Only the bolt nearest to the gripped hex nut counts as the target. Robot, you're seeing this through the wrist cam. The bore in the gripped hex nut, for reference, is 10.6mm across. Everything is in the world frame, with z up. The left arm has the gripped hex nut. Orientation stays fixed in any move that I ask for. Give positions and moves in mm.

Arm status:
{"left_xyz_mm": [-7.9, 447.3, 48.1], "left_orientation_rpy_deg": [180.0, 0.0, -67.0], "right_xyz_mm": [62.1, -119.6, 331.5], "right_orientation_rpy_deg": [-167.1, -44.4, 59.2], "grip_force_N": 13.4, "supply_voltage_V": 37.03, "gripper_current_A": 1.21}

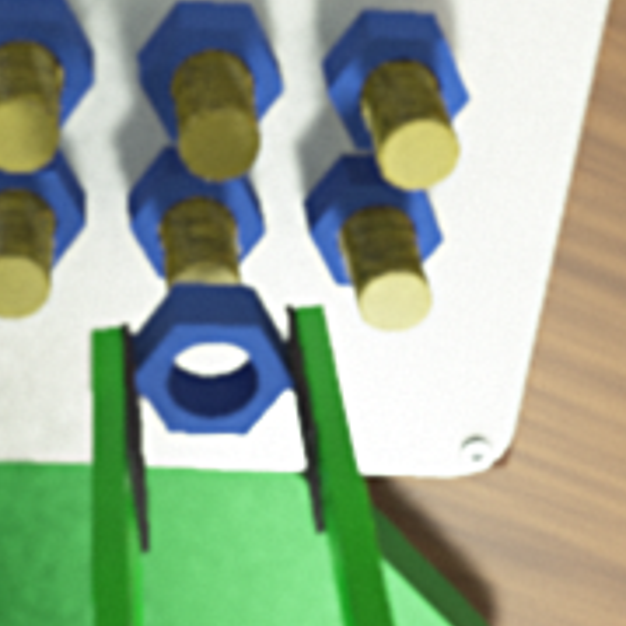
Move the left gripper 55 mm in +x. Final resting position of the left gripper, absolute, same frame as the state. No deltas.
[47.1, 447.3, 48.1]
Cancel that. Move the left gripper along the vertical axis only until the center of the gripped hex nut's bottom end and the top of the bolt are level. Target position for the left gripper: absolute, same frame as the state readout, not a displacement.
[-7.9, 447.3, 38.9]
